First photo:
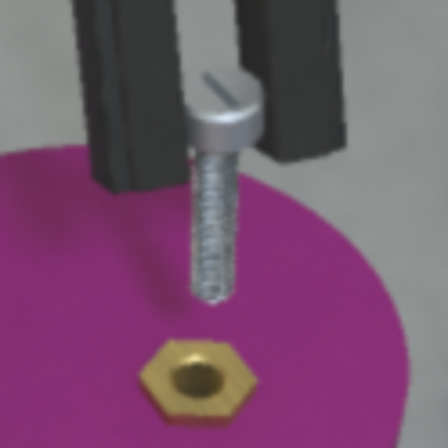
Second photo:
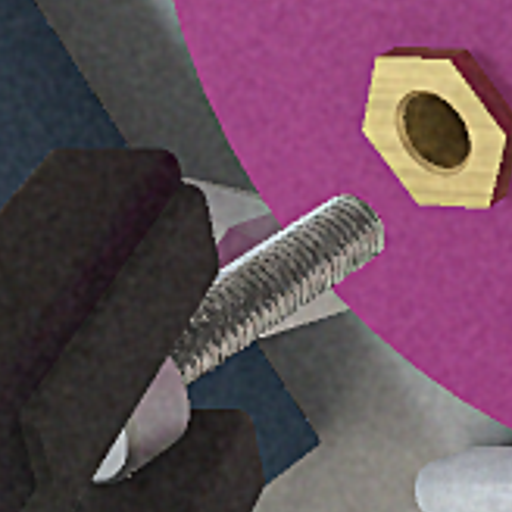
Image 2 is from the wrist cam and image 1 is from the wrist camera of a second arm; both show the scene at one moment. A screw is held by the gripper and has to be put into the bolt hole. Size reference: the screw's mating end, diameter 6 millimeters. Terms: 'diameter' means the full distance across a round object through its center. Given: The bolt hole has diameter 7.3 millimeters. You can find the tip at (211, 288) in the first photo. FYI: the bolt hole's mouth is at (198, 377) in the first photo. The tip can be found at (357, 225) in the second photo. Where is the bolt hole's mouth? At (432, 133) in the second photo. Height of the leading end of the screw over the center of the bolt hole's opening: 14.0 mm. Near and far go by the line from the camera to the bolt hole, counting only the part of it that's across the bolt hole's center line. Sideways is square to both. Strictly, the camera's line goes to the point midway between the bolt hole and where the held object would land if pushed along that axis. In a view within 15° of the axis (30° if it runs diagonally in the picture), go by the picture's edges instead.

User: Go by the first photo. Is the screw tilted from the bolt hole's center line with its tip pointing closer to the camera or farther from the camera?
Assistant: Closer
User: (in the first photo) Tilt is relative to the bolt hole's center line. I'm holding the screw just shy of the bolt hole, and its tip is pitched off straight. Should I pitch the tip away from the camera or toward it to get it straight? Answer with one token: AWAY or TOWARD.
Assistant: AWAY
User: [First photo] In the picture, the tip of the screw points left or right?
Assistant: right
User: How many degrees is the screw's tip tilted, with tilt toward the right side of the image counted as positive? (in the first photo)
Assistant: 2°
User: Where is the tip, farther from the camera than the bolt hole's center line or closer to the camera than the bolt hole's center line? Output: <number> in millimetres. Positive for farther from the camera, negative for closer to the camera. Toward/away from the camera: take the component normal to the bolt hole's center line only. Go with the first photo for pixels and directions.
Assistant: +3
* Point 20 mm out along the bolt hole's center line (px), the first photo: (208, 270)
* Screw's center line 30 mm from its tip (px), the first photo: (218, 108)
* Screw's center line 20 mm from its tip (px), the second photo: (193, 334)
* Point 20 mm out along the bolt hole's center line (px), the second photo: (280, 229)
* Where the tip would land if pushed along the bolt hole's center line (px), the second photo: (459, 158)
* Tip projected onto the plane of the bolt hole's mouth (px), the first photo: (204, 362)
